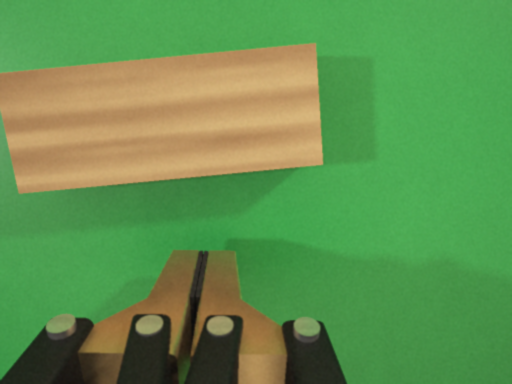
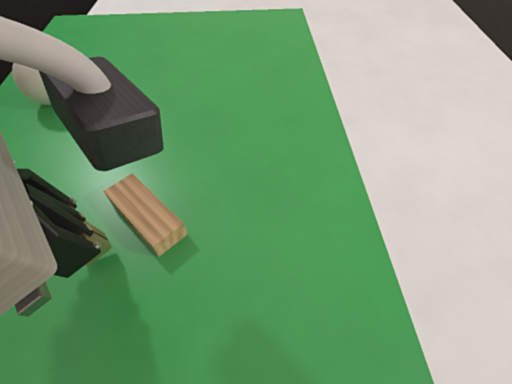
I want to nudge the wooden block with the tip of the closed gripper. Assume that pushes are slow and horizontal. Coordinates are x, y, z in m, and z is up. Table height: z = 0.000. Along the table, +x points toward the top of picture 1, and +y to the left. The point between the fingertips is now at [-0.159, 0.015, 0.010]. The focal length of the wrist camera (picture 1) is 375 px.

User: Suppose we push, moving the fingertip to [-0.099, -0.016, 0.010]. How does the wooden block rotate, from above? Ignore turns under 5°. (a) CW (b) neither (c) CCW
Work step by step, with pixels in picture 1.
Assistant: The push goes from [204, 283] to [335, 35].
In picture 1, it goes mostly up.
The center of mass is at [170, 120].
The push's line passes right of the center of mass.
Pushing up, right of the center of mass, turns it counterclockwise.
Answer: c
